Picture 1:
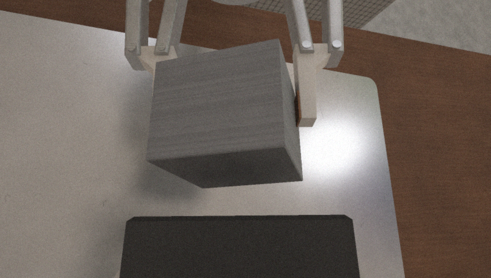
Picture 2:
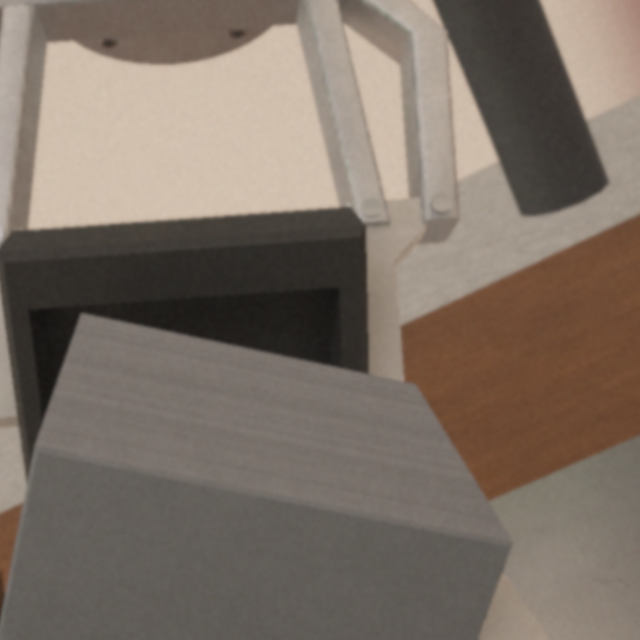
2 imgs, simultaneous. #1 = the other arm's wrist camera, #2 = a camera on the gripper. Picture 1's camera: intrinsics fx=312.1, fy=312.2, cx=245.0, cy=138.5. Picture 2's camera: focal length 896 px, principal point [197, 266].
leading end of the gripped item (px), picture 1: [234, 172]
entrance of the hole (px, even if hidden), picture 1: [240, 227]
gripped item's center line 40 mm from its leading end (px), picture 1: [234, 93]
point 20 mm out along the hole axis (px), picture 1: [240, 180]
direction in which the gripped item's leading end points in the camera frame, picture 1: [0.01, 0.93, -0.36]
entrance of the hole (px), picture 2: [194, 440]
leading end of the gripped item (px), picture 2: [211, 498]
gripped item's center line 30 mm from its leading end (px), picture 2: [217, 612]
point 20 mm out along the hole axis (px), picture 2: [195, 493]
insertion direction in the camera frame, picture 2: [-0.01, -0.27, 0.96]
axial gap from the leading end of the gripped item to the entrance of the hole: 23.7 mm
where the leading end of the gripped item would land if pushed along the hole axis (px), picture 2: [208, 435]
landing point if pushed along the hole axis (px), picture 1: [234, 226]
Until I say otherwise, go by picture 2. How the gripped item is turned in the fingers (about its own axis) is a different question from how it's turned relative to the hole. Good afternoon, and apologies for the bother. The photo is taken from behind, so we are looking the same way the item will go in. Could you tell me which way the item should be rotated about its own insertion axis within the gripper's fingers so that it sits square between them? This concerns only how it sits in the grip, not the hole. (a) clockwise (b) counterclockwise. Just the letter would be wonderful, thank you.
b
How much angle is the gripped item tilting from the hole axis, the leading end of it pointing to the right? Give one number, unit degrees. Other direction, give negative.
0
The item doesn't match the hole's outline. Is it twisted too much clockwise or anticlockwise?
clockwise
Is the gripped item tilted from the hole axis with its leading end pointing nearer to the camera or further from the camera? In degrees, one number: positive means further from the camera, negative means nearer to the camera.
0
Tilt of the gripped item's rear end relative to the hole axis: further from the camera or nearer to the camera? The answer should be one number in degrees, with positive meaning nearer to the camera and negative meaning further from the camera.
0
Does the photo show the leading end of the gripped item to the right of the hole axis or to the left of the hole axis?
right
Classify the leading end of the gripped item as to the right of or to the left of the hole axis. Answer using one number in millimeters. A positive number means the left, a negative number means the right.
-2.6
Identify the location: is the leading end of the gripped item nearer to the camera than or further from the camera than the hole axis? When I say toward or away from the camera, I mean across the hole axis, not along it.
nearer
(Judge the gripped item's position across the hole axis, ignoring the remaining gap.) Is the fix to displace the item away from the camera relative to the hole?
Yes
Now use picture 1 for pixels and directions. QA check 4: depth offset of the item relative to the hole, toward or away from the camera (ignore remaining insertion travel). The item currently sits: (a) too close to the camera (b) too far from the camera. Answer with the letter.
a
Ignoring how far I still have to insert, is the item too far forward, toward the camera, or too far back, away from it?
It's too far forward.
